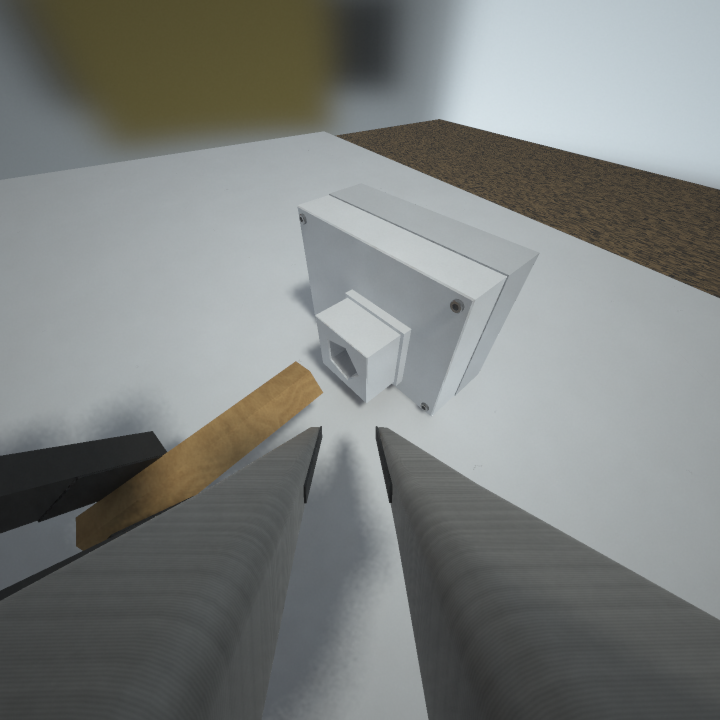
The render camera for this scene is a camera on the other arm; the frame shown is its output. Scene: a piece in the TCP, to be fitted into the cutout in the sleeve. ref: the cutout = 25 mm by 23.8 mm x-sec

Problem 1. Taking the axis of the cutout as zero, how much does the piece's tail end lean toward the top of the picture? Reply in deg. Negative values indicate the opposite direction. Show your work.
Tip at [309, 378]
50 mm back along its center line: [218, 447]
If it were straight, that would be at [213, 441]
The difference has a component of 7.7 px toward the bottom of the picture
At about 2.32 px/mm, that's 7.7 / 2.32 = 3.3 mm
Its tail end leans asin(3.3 / 50) = 4° that way, so its tip points toward the top of the picture
Answer: -4
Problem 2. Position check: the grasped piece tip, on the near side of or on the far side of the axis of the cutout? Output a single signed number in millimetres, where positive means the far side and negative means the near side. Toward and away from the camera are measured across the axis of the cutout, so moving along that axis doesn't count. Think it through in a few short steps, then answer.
Tip at [309, 378], cutout at [341, 360]
Gap along the axis ≈ 20.8 mm
Pushed straight in, it lands at [341, 358]
Its miss has a component of 1.2 px to the near side
Scale that way ≈ 0.71 px/mm
Offset = 1.2 / 0.71 = 1.7 mm
Answer: -1.7
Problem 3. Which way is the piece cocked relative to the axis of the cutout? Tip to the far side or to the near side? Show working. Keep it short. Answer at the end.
If it were straight, the piece would be seen about 75° from end-on
It's seen about 77° from end-on
Its tail end leans 77 - 75 = 2° to the far side, so its tip points to the near side
Answer: near side
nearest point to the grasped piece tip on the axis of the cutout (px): [310, 381]
